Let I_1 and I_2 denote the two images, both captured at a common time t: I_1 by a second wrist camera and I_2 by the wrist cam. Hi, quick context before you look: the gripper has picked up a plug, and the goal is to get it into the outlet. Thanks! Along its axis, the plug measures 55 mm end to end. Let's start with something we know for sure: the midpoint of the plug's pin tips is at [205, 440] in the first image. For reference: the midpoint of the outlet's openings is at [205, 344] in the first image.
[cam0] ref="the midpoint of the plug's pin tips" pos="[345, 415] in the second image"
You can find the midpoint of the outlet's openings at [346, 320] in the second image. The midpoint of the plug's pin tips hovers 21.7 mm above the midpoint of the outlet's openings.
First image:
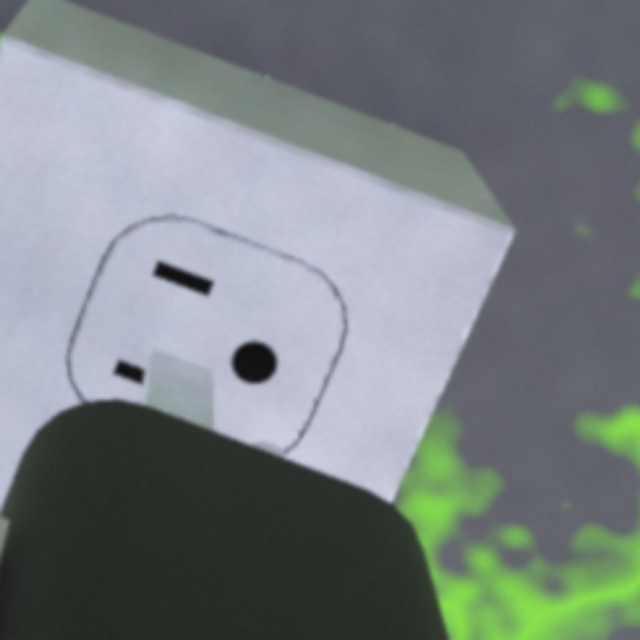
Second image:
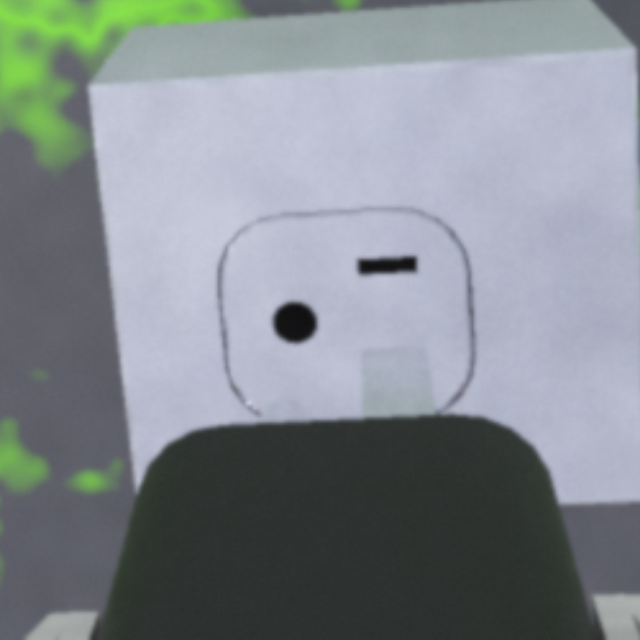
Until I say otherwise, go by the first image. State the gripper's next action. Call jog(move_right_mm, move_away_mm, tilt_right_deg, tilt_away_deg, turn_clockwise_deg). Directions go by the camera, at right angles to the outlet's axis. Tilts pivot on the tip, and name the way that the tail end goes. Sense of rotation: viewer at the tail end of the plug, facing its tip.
jog(0.0, -0.1, 0, 0, 0)
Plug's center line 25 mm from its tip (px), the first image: [205, 597]
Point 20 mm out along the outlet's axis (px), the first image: [206, 430]
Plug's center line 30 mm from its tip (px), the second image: [346, 617]
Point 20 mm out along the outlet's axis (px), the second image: [345, 407]
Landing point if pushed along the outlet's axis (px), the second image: [346, 319]
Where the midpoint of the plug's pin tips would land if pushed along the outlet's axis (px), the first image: [205, 345]
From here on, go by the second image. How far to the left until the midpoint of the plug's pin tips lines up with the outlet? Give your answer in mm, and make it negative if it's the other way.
0.0
